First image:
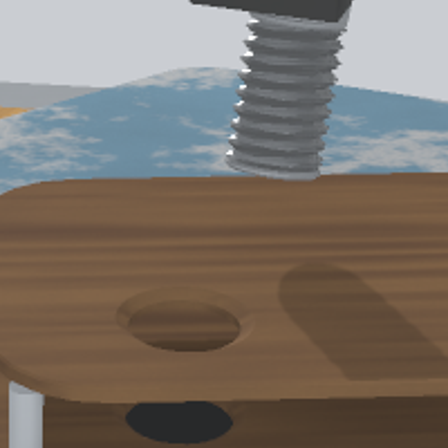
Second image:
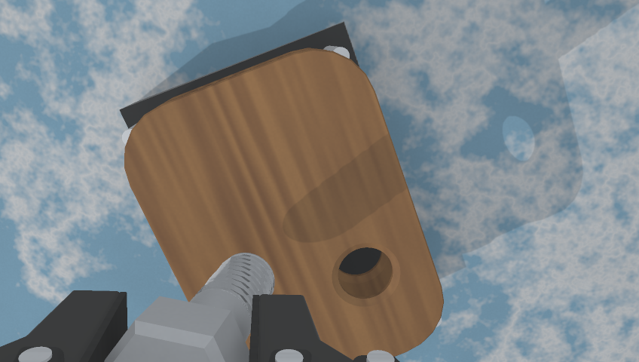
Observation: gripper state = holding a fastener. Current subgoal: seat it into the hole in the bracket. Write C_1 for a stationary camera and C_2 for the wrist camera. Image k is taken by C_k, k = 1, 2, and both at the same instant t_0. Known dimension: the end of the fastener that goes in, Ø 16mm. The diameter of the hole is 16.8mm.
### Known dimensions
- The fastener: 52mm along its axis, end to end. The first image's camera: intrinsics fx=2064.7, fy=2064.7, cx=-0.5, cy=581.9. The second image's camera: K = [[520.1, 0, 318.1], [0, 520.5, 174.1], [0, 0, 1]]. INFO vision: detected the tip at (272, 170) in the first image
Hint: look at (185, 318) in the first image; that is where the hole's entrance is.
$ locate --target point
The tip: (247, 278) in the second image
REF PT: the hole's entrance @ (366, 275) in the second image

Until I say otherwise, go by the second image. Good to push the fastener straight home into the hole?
Not yet. Swing the fastener's back end 13° to the right and 5° further from the camera, pivoting on its tip. Move the fastener 33.5 mm to the right and 10.7 mm further from the camera. Then push it straight in.
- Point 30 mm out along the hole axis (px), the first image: (196, 129)
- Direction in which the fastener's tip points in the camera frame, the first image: [-0.12, 0.92, 0.38]
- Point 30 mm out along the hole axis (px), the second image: (388, 329)
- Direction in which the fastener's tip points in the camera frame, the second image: [0.15, -0.20, 0.97]
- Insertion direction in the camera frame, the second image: [-0.09, -0.25, 0.96]
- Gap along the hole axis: 10.1 mm
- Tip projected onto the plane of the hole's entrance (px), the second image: (249, 263)
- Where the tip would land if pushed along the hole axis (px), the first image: (267, 228)
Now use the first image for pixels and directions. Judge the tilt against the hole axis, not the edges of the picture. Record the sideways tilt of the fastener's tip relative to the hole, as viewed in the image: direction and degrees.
Left, 5°
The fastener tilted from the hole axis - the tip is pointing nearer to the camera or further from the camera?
Nearer
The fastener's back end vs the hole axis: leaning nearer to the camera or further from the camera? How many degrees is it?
13° further
